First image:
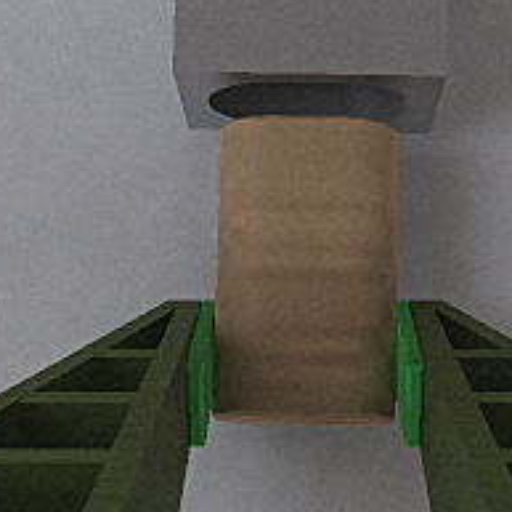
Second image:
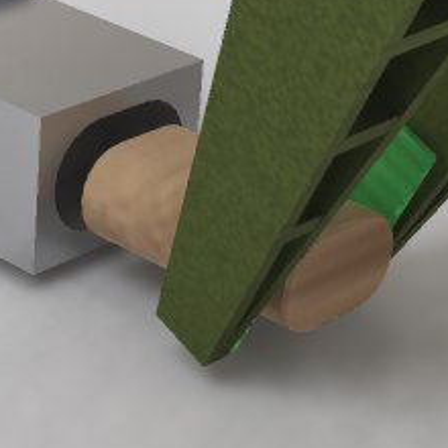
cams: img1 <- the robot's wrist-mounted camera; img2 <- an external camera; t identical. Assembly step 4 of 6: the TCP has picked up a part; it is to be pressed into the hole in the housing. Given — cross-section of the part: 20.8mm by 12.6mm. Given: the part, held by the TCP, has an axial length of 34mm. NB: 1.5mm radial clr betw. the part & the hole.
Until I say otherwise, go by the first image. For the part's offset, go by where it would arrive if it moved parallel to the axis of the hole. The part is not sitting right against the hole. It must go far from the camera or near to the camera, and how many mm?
Near to the camera, by 0.8 mm.

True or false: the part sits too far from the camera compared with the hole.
True
